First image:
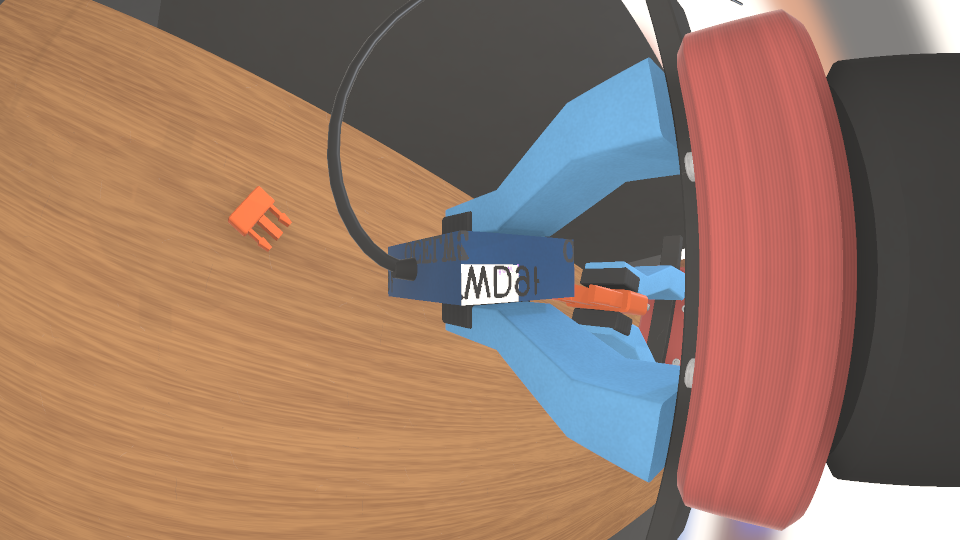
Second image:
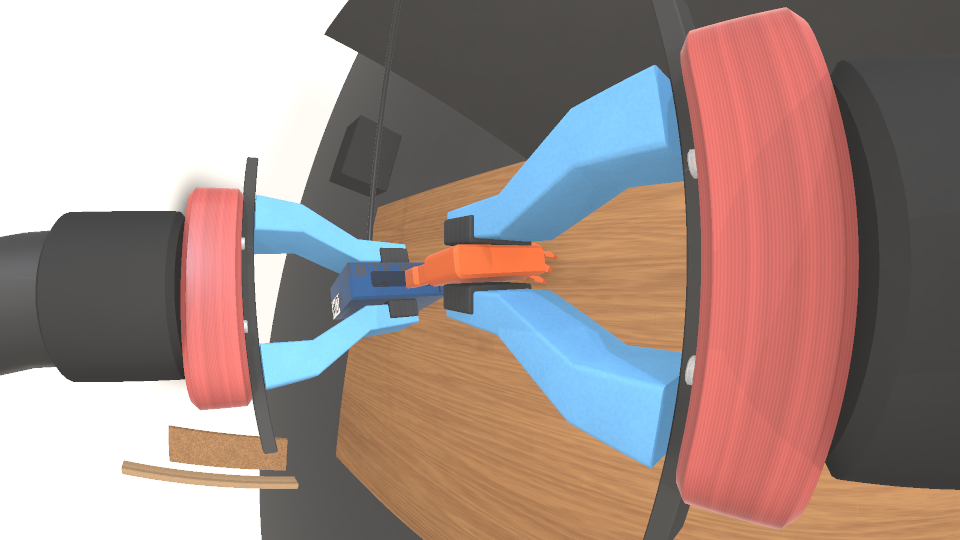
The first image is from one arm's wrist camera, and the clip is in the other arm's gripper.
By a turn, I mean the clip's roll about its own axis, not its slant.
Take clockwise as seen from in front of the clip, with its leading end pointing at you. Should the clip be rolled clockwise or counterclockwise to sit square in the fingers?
counterclockwise
